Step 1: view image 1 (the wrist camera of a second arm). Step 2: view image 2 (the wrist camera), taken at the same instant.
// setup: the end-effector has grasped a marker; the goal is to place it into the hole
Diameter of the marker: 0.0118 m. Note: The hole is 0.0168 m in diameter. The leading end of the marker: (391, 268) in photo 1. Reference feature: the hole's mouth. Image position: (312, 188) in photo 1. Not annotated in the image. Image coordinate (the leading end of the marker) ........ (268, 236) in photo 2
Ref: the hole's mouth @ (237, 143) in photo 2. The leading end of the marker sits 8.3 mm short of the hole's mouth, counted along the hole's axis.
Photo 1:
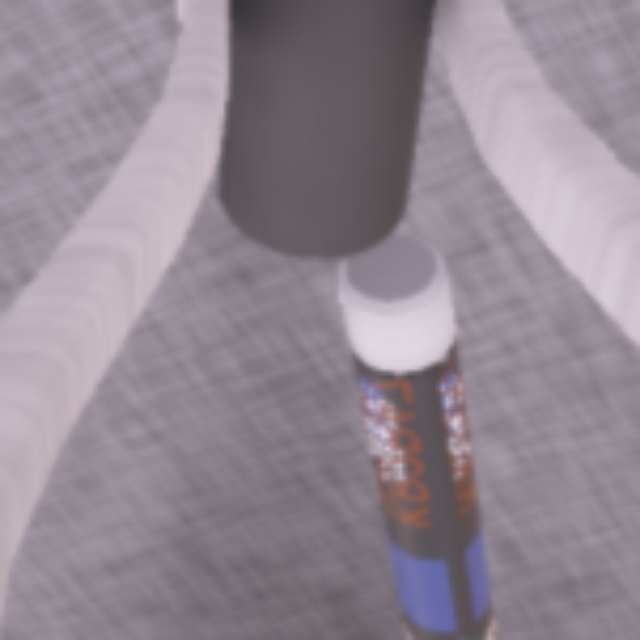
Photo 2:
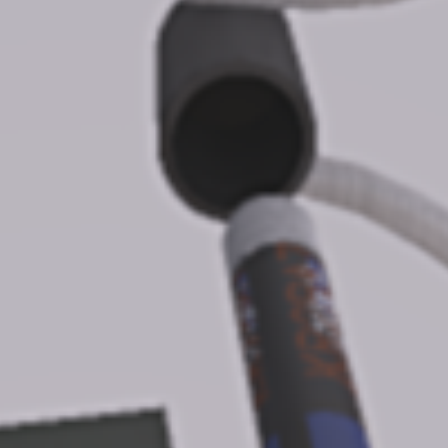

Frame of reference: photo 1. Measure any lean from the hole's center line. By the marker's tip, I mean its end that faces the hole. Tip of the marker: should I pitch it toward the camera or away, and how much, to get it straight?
Toward, 2°
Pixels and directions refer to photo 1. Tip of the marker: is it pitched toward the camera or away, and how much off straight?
Away, 2°
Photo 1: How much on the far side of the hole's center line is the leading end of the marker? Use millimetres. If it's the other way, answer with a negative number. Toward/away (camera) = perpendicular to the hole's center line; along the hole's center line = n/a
-2.7
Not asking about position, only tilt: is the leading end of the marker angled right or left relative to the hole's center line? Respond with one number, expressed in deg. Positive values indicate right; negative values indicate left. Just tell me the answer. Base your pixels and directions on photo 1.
-11
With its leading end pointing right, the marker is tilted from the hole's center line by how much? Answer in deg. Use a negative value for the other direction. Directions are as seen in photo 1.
-11
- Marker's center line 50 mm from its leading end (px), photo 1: (435, 539)
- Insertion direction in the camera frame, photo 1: [-0.02, -0.76, -0.65]
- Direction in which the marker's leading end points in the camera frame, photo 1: [-0.21, -0.79, -0.58]
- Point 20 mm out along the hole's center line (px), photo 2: (245, 195)
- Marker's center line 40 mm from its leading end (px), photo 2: (310, 427)
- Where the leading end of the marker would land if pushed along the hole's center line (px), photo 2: (264, 214)
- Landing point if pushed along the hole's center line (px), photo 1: (398, 217)
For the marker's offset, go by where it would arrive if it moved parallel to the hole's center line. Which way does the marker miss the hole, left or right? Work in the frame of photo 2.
right
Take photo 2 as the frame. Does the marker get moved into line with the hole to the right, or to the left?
left
